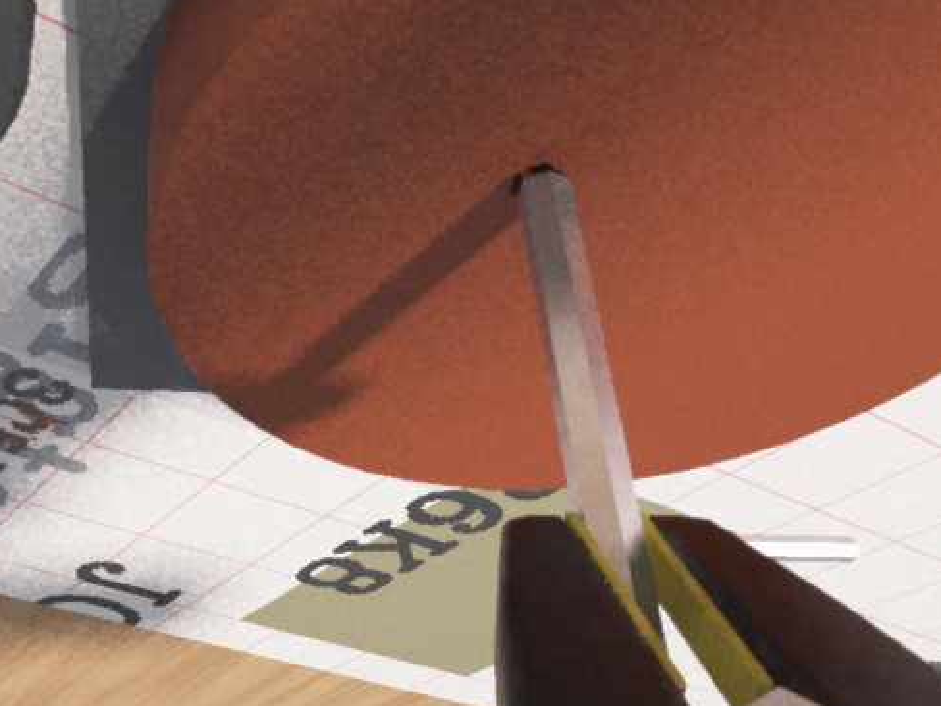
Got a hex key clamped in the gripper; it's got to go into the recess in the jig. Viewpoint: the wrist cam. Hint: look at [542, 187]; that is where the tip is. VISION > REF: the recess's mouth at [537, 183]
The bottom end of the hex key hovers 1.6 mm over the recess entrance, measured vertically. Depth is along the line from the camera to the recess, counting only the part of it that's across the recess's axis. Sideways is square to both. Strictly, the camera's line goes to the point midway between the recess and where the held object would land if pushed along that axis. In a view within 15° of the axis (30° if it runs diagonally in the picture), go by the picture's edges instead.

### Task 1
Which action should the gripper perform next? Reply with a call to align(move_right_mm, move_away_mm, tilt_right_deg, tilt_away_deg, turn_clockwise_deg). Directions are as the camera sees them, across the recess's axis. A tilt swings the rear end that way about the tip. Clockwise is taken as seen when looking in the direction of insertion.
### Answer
align(-0.5, 1.0, 0, 0, 3)

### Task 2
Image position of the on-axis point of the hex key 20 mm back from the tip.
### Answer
[572, 340]

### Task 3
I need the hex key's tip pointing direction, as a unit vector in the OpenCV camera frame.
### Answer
[0.00, -0.86, 0.51]

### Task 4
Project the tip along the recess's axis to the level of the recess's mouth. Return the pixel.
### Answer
[540, 175]

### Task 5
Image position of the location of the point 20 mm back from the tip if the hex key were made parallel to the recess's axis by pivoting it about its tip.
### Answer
[572, 340]
